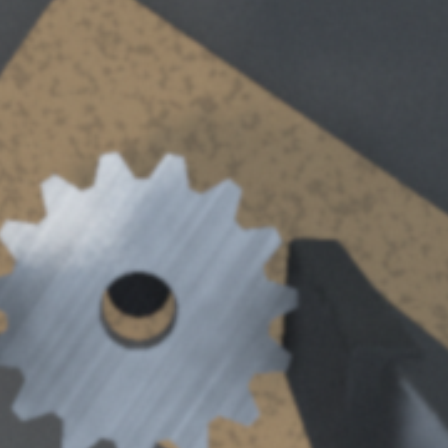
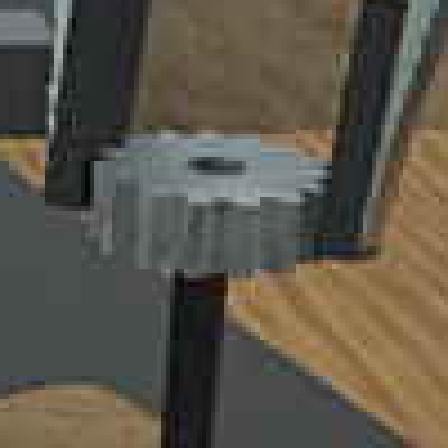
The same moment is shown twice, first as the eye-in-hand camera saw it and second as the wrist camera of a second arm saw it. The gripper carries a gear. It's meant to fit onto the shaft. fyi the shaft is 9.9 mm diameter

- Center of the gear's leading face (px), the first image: (138, 303)
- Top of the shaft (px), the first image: (138, 285)
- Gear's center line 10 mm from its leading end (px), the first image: (138, 309)
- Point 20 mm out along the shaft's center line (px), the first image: (140, 293)
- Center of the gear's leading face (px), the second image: (209, 237)
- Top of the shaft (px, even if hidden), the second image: (202, 263)
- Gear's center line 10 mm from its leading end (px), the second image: (214, 180)
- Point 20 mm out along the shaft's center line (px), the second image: (212, 149)
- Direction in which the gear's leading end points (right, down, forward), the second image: [-0.04, 0.84, 0.54]
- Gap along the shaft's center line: 0.40 cm
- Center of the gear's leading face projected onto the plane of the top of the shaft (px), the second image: (207, 259)
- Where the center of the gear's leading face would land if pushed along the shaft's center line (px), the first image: (138, 301)

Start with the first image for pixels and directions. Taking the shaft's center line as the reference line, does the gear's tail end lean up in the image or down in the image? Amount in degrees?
0°

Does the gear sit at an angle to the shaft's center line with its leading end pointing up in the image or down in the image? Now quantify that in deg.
0°

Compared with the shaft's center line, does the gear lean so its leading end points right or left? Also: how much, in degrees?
Right, 1°

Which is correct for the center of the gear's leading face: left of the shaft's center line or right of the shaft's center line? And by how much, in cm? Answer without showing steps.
Left, 0.01 cm

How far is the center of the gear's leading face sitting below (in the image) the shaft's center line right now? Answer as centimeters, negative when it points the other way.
+0.24

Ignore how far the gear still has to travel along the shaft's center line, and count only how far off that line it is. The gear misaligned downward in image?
Yes
